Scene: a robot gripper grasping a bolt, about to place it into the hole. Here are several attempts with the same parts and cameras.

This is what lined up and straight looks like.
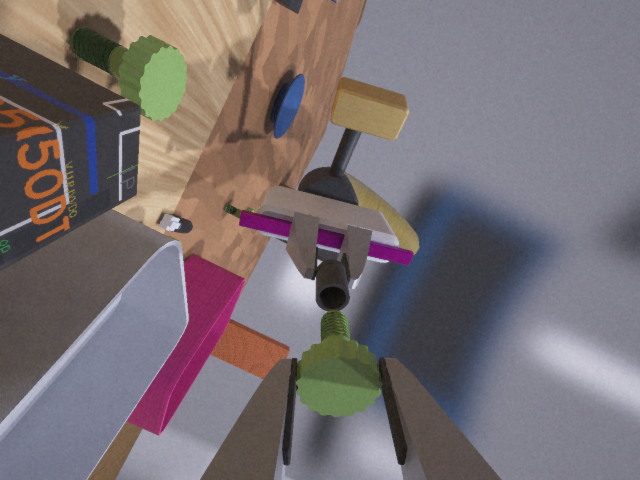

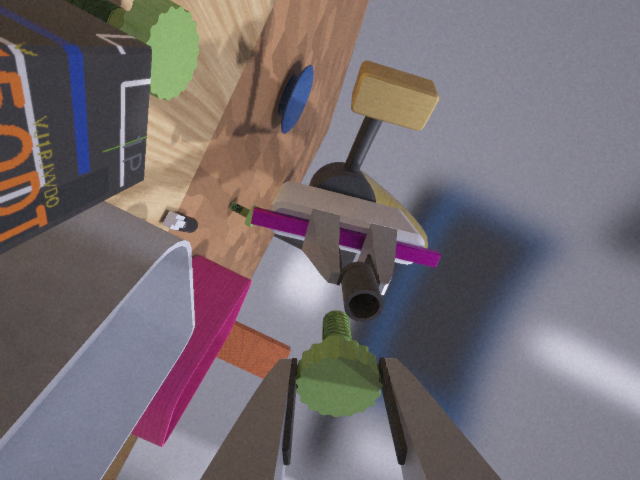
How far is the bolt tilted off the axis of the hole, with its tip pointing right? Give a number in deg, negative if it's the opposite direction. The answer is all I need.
1
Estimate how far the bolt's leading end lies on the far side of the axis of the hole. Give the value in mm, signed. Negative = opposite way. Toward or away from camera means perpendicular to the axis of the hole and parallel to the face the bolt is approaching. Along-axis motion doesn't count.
5
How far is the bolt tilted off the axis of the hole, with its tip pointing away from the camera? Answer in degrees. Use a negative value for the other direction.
0
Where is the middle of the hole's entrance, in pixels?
(363, 306)
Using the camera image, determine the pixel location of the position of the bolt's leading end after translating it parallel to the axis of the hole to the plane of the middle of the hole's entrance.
(335, 319)
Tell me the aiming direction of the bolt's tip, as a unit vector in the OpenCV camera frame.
[0.02, -0.42, 0.91]
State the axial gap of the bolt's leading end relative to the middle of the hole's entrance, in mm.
0 mm

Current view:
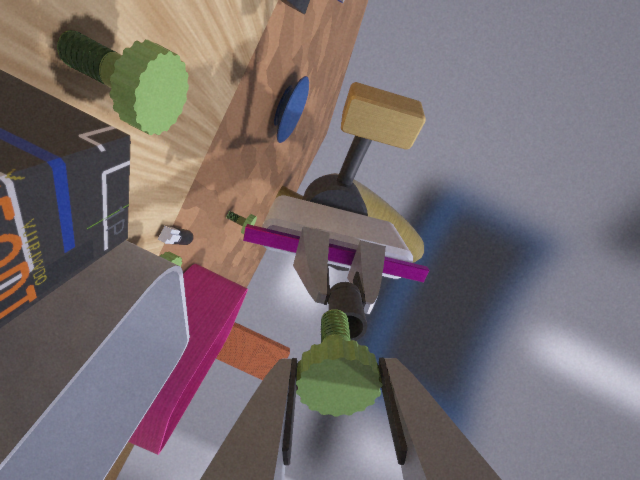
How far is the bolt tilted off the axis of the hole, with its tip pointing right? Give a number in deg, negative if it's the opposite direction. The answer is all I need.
0
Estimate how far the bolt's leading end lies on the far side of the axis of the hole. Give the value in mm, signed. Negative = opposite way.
-5
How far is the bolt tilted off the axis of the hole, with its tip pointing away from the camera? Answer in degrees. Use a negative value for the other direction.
-1
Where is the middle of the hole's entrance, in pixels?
(348, 327)
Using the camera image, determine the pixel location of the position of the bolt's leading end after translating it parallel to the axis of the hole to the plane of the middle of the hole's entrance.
(334, 318)
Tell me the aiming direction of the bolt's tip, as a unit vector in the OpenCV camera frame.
[0.00, -0.43, 0.90]
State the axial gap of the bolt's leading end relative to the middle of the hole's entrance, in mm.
0 mm

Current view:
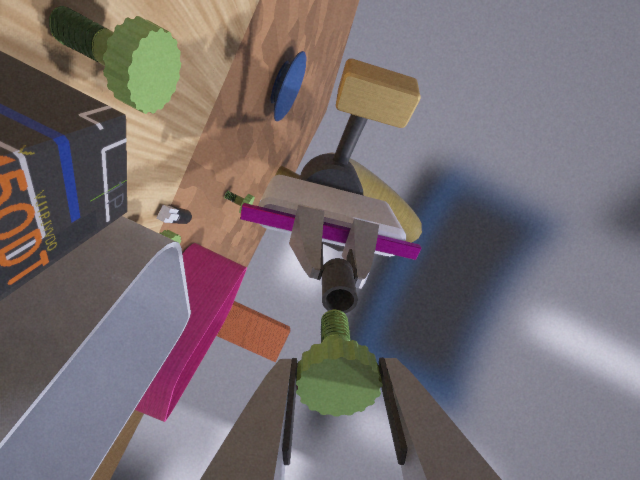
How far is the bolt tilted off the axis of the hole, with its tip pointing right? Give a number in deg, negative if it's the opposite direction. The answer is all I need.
0
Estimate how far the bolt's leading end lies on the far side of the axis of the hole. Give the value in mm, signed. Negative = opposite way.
1
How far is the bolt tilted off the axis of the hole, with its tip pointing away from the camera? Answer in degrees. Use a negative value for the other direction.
3
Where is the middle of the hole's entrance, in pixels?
(339, 300)
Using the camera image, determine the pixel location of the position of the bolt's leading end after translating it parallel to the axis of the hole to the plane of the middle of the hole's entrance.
(333, 302)
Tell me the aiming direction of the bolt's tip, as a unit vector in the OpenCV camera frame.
[0.00, -0.43, 0.90]
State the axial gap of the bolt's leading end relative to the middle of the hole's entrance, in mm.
11 mm

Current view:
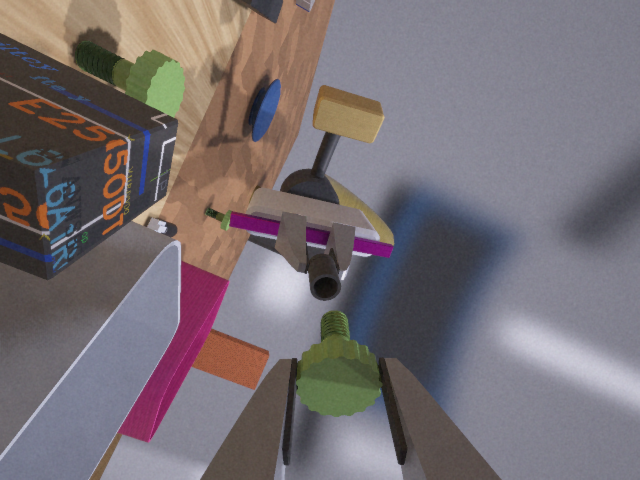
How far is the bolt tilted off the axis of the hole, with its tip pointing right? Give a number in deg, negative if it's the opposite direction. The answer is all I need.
5
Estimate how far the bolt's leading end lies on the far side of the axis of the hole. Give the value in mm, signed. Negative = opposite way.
-3
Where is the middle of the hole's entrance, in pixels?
(325, 287)
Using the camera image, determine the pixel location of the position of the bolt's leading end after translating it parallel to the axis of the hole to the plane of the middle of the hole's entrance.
(326, 283)
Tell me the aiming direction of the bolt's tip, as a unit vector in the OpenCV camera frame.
[0.00, -0.41, 0.91]
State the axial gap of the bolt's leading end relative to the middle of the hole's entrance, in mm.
30 mm

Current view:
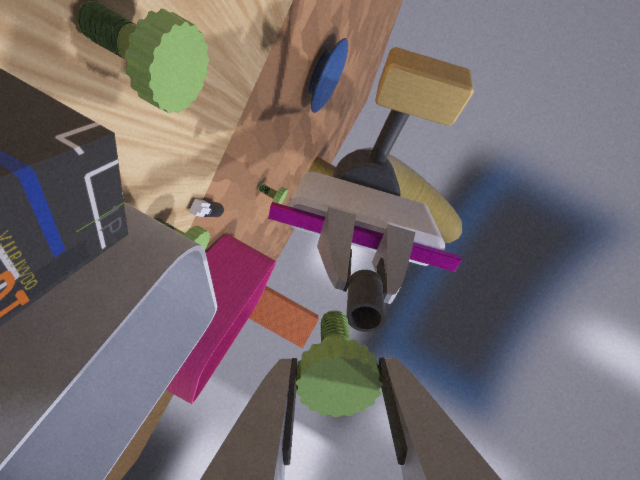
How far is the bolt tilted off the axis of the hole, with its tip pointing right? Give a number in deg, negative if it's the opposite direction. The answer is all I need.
-7
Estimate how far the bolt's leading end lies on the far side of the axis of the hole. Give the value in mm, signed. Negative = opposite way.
2
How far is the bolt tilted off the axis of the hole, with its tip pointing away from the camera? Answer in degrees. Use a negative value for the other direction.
6
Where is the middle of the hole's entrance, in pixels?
(365, 318)
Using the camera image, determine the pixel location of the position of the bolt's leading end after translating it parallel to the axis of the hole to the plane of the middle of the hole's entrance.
(334, 318)
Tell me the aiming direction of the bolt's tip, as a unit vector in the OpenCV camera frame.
[0.00, -0.41, 0.91]
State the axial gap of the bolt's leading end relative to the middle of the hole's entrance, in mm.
1 mm
